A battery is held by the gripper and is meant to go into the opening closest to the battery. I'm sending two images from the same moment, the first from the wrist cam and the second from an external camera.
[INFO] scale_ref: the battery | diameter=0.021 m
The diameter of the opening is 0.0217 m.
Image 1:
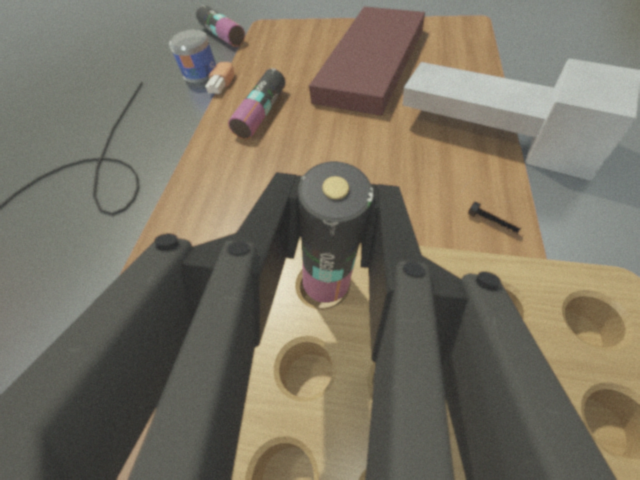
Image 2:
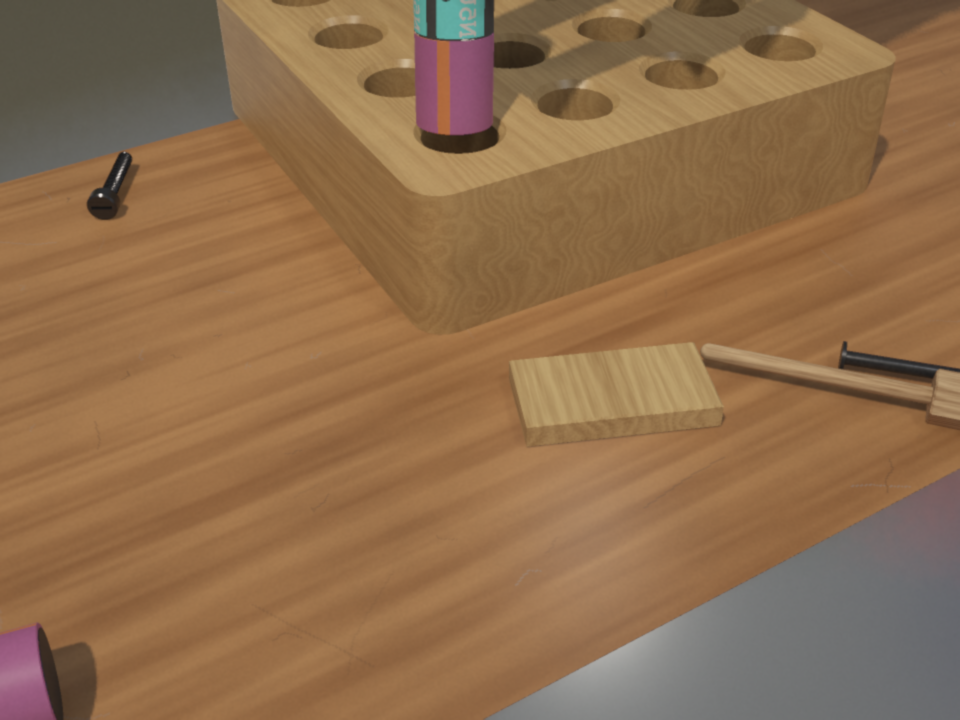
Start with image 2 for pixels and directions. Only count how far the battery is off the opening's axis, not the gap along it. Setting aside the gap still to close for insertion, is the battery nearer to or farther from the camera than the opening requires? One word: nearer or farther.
farther
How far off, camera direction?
1 mm too far from the camera.
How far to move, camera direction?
1 mm toward the camera.
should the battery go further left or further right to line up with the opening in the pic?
further right
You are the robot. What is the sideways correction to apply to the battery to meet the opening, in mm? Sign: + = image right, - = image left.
+1 mm
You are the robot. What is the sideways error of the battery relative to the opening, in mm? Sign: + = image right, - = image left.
-1 mm
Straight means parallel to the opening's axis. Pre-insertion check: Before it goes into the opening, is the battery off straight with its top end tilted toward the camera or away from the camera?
Its top end is tilted 9° away from the camera.
